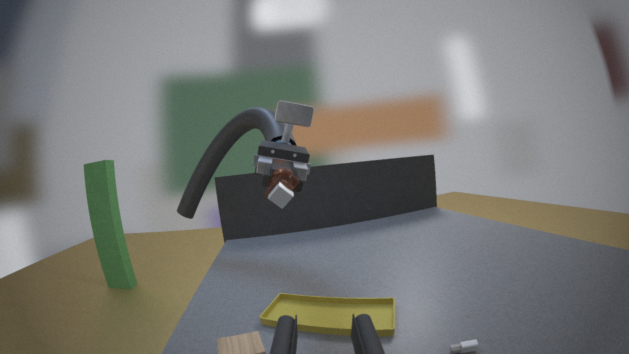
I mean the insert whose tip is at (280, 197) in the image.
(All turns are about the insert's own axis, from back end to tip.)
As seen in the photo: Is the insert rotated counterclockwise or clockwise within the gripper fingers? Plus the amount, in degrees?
29° clockwise
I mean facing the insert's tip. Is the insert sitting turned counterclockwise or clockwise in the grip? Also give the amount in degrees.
29° clockwise
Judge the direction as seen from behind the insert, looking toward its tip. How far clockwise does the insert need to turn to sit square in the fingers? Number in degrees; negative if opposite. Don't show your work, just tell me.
29
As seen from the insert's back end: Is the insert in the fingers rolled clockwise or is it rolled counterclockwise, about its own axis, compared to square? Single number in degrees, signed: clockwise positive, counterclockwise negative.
-29
